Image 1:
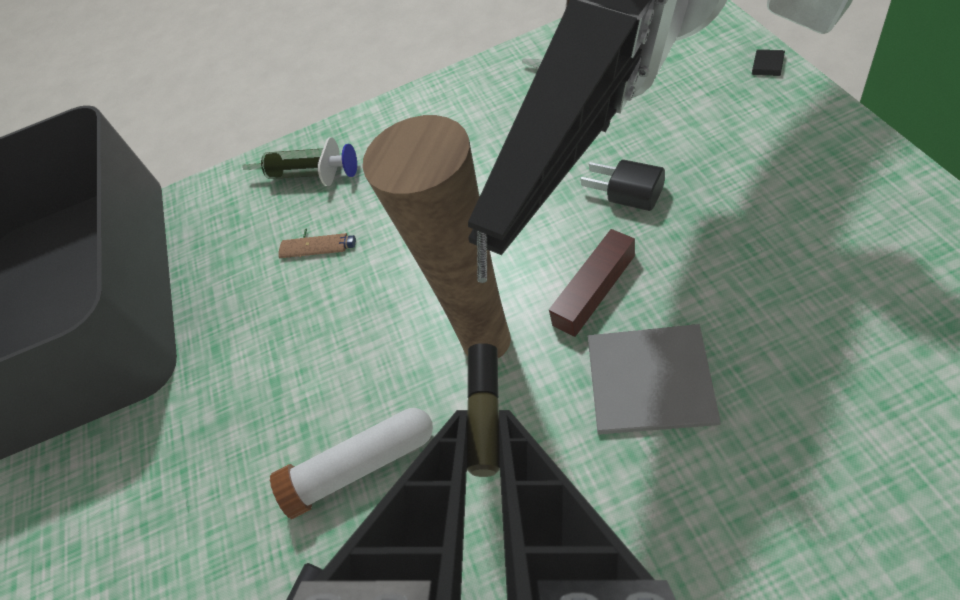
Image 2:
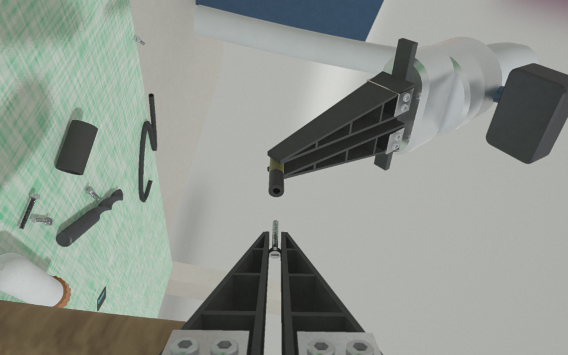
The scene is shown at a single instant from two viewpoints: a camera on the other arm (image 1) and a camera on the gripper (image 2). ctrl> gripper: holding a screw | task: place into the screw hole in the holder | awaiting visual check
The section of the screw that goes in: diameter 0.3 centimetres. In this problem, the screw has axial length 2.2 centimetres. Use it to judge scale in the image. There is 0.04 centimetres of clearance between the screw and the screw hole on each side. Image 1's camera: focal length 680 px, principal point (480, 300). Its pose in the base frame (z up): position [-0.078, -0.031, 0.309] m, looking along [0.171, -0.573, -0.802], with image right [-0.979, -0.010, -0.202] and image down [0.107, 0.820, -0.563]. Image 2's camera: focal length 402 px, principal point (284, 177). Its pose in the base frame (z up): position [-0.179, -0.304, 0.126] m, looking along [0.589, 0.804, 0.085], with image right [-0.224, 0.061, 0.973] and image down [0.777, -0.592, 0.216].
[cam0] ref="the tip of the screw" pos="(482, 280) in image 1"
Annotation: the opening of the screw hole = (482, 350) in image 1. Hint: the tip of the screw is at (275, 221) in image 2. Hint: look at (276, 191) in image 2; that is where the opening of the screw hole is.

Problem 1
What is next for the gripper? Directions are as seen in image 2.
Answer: It's lined up and straight, so guide it straight in.
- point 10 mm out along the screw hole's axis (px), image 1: (482, 320)
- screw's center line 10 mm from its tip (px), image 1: (482, 253)
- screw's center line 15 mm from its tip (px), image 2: (275, 244)
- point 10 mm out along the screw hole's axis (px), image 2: (276, 203)
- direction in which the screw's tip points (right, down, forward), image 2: [0.00, -0.60, 0.80]
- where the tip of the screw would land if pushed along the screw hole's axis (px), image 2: (276, 191)
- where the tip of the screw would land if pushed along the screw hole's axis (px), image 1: (482, 350)
